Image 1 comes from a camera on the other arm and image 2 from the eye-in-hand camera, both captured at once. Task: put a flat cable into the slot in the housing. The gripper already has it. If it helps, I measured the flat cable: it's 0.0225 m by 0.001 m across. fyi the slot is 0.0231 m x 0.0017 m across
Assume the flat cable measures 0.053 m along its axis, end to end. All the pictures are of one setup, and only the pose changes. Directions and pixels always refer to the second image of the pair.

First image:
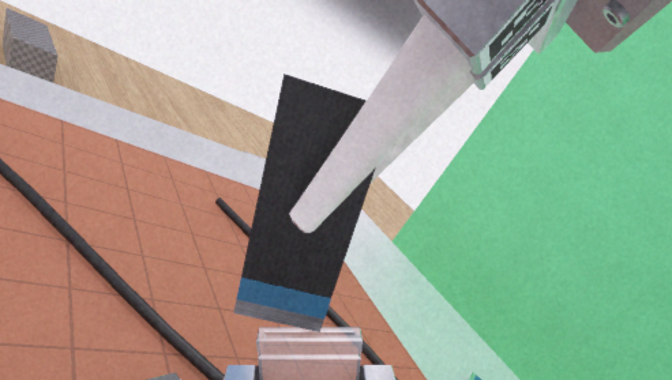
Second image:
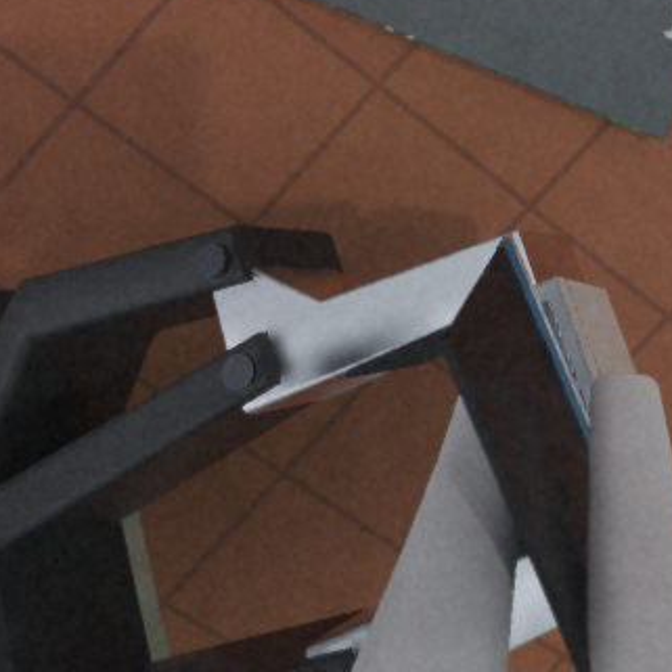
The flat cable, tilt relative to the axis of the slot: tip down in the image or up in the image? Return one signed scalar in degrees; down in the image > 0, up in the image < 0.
-12.1
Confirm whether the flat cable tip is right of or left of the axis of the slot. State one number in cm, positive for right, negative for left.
-0.27
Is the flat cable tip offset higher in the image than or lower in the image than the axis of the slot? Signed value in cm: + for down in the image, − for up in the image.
-0.76
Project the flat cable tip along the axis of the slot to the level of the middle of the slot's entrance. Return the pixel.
(552, 327)

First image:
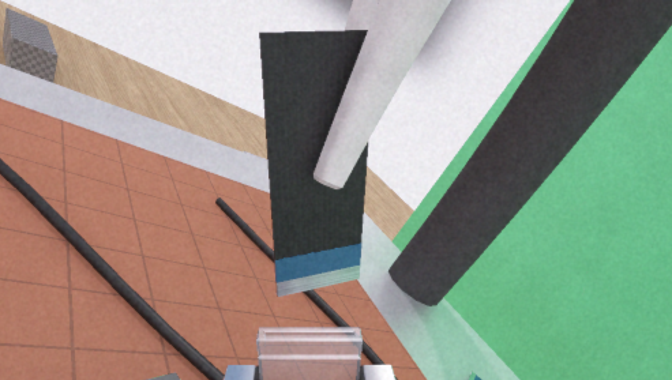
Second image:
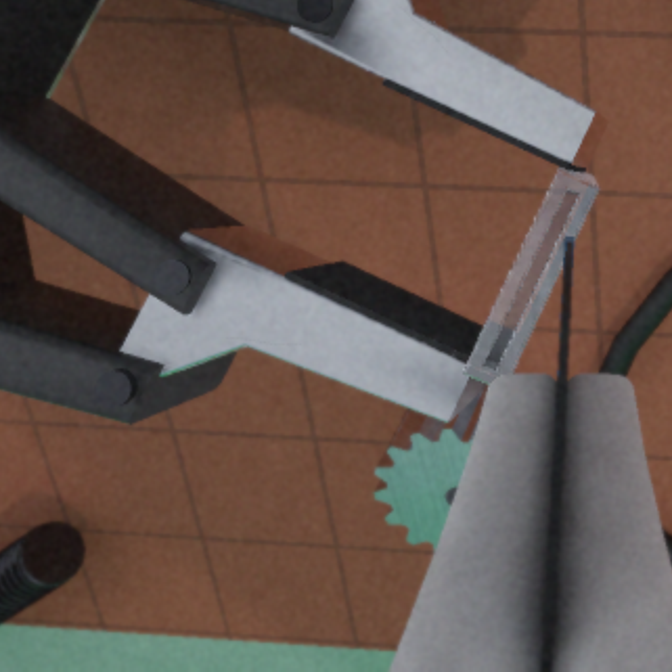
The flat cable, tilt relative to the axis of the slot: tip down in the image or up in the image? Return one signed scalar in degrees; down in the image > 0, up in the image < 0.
0.7
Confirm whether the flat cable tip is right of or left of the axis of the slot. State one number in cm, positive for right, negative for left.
0.40
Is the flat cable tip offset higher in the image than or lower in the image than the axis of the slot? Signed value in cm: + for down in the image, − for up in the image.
0.46
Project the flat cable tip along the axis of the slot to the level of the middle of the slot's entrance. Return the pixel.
(564, 316)

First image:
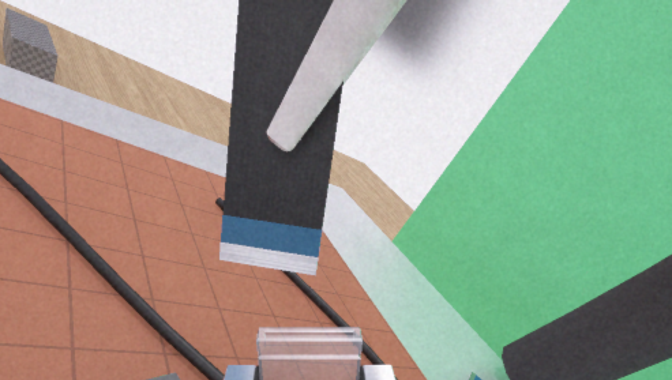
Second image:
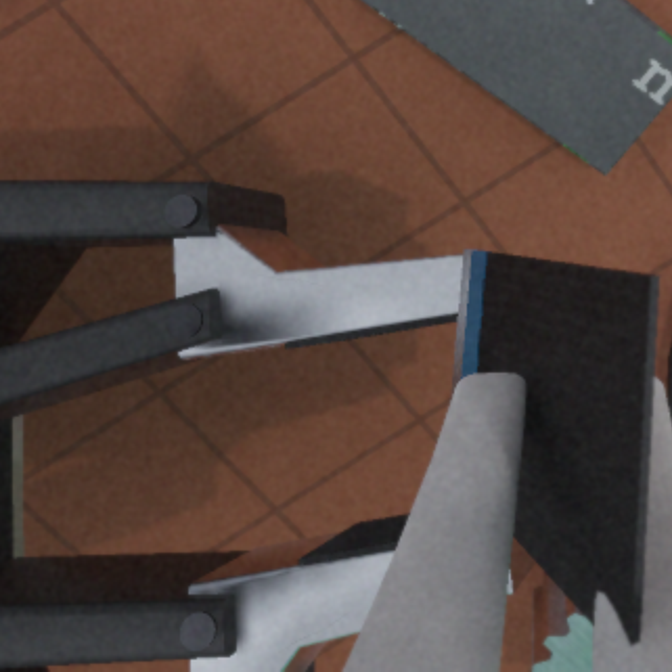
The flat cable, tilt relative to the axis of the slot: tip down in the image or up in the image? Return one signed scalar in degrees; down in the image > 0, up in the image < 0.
-4.7
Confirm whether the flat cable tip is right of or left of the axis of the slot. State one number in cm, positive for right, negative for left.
-0.28
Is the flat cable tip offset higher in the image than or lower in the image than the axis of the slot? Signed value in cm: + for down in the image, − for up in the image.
-0.93
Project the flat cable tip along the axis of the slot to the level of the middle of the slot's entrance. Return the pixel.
(481, 346)

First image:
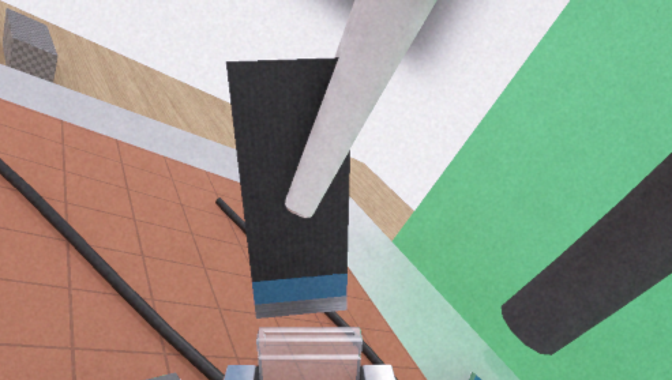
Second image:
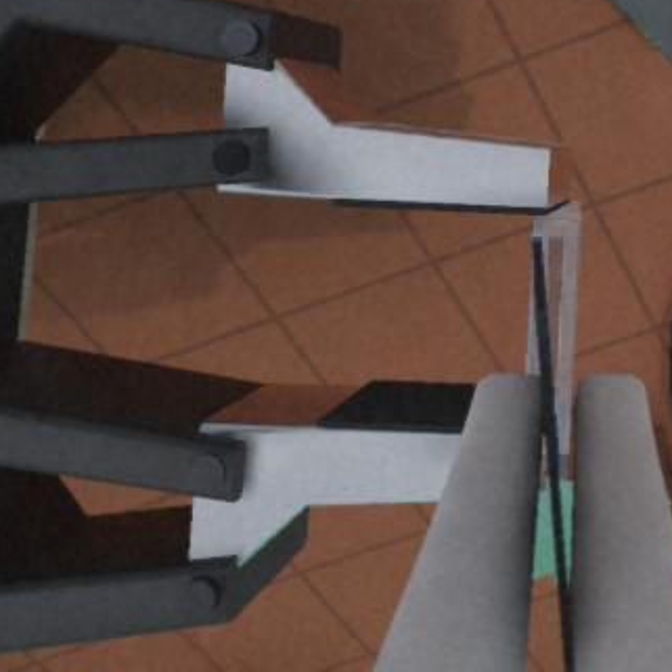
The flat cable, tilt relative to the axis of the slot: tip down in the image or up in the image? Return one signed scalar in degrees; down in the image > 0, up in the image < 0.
1.5
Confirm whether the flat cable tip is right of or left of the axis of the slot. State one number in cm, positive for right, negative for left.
-0.06
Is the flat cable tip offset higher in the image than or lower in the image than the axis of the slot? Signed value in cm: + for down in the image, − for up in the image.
-0.20
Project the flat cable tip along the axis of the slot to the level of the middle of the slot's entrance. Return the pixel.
(546, 322)
